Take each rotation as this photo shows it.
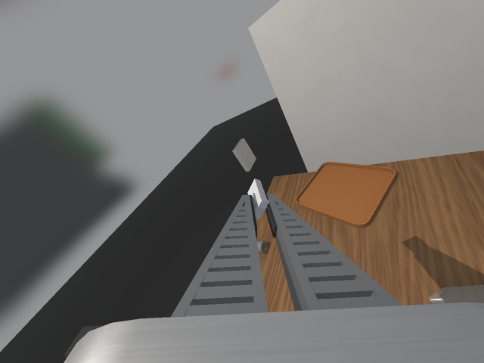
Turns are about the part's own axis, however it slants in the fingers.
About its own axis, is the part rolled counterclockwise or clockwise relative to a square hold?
clockwise
